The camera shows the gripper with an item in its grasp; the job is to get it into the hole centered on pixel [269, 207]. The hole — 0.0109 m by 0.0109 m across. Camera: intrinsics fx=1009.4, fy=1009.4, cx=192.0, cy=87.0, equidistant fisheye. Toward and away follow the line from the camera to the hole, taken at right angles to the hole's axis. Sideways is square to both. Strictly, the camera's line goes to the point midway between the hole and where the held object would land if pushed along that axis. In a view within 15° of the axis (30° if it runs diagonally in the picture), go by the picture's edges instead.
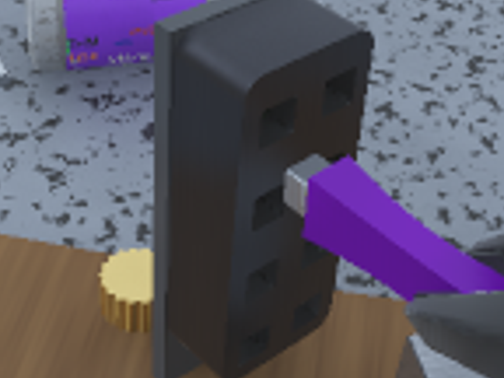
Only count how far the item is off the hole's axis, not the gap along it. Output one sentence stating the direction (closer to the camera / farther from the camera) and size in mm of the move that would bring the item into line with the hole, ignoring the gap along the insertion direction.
Move it 15 mm farther from the camera.
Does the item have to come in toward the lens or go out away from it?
out
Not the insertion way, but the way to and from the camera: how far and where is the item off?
15 mm too close to the camera
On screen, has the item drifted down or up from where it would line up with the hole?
Up
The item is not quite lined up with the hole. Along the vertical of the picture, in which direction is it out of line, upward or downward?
Upward
